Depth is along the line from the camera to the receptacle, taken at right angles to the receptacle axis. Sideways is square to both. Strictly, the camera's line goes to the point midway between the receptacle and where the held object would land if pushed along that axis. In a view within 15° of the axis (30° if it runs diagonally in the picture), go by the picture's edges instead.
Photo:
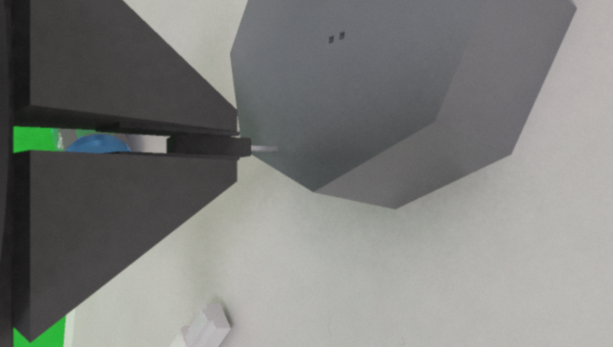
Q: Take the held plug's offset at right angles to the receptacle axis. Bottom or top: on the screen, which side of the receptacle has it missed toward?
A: bottom
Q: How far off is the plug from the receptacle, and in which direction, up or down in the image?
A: 30.9 mm down
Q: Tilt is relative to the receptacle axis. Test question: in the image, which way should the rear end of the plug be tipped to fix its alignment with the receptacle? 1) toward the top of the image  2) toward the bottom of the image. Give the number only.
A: 1
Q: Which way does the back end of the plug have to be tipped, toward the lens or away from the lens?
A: Toward the lens
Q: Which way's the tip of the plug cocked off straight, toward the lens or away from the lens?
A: Toward
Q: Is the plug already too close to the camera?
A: No
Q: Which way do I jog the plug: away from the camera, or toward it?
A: toward
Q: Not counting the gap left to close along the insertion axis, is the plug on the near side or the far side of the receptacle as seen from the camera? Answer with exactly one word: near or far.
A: far
